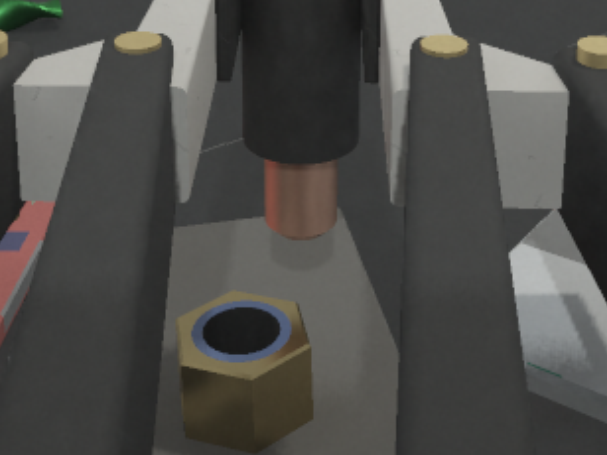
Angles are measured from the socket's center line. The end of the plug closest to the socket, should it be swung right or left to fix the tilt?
It should be swung right.

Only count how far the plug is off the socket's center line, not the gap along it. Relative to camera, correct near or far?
Near

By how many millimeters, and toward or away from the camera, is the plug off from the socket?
10.7 mm away from the camera.

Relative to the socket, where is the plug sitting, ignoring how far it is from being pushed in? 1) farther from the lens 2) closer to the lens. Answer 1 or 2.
1

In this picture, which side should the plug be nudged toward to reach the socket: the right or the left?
It should be nudged toward the left.
